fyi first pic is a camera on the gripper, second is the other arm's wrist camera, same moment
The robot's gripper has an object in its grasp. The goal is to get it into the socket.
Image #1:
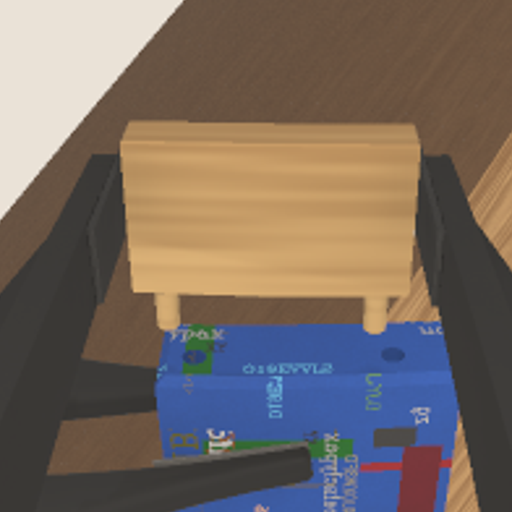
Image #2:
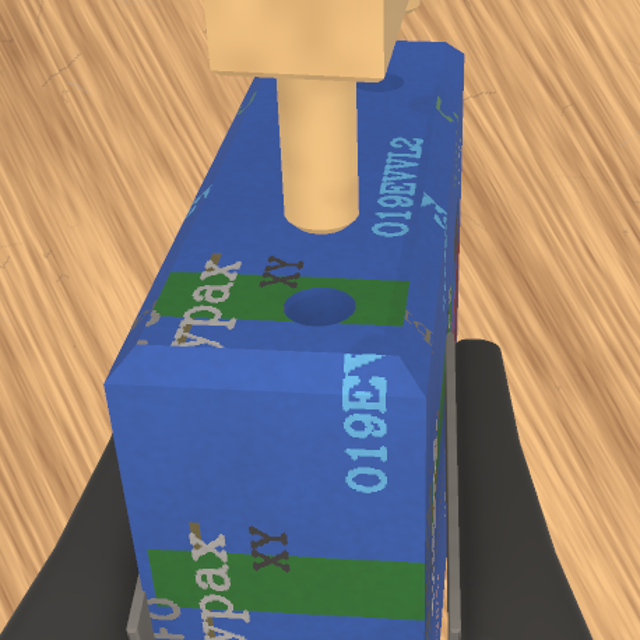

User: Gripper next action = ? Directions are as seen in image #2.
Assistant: Shift the object 1.1 mm left and 4.7 mm away from the camera. Then guide it straight in.
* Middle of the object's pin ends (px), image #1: (271, 328)
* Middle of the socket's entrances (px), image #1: (293, 357)
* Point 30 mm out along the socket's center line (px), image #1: (293, 238)
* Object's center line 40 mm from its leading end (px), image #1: (270, 155)
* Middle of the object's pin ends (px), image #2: (365, 95)
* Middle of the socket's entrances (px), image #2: (354, 175)
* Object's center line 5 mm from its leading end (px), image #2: (363, 32)
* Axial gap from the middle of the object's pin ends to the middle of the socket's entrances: 9.0 mm
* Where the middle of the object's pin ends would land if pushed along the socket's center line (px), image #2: (367, 200)
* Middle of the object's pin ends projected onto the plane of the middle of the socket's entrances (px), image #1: (272, 362)
